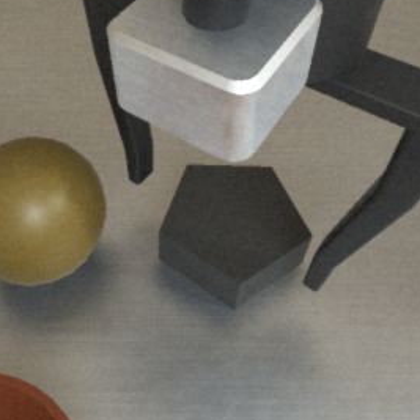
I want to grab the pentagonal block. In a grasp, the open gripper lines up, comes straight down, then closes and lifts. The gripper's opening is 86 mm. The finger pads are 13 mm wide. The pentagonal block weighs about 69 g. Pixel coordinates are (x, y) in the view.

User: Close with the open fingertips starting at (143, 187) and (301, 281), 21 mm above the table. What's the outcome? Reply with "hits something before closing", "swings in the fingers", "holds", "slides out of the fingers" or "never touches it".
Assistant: holds
